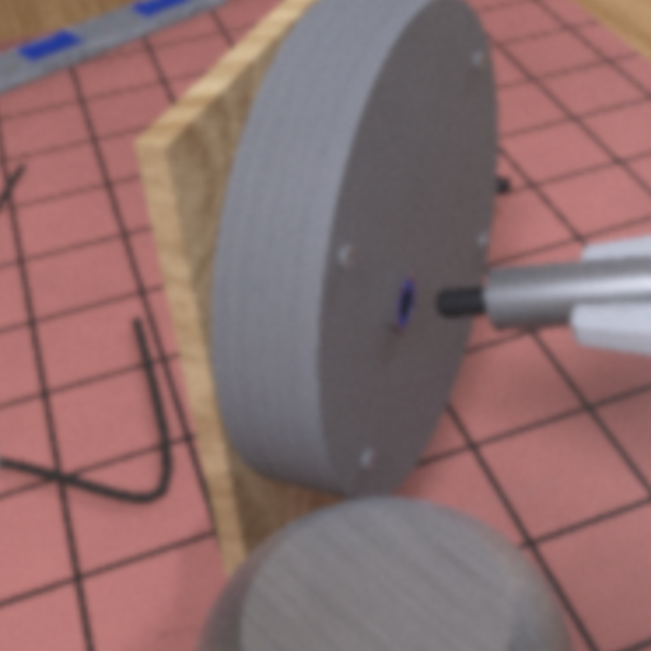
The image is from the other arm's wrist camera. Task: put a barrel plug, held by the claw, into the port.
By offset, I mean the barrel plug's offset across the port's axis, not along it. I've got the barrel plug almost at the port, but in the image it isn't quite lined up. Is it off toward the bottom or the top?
top

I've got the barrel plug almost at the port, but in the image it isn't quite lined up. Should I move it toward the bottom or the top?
bottom

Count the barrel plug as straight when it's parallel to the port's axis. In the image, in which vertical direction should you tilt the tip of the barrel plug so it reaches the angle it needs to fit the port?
Up
